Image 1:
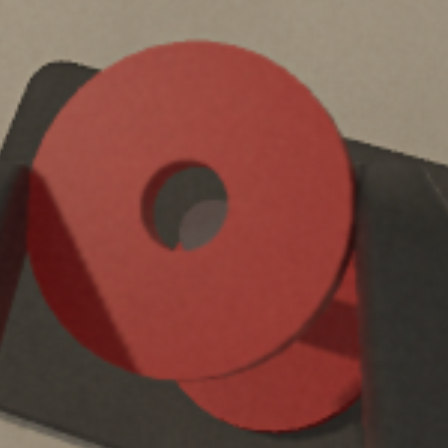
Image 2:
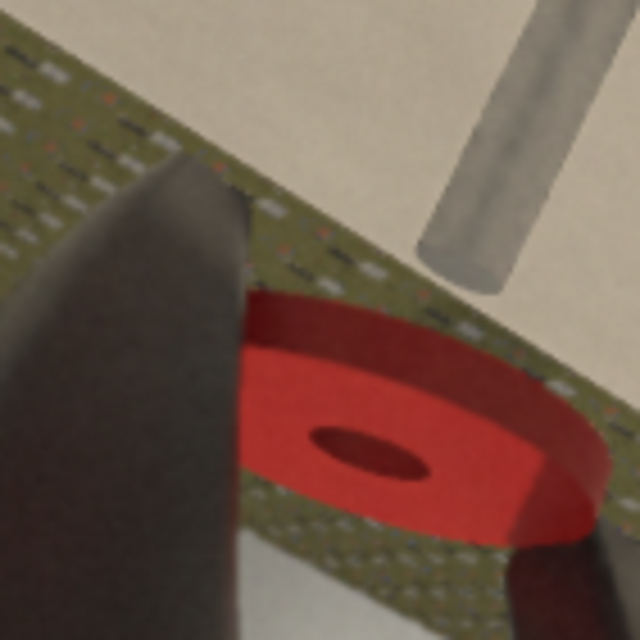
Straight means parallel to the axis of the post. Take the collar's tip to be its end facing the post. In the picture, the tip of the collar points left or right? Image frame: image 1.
right
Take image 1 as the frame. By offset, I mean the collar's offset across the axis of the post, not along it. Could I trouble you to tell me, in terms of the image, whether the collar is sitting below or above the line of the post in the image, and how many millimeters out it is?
Below, 1 mm
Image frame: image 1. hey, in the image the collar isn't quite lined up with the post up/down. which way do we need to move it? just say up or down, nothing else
up
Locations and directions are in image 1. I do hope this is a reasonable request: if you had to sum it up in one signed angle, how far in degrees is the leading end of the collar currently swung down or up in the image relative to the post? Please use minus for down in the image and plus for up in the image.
+6°
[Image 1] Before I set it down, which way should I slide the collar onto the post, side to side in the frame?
Left
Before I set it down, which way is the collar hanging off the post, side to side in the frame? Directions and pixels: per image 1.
Right
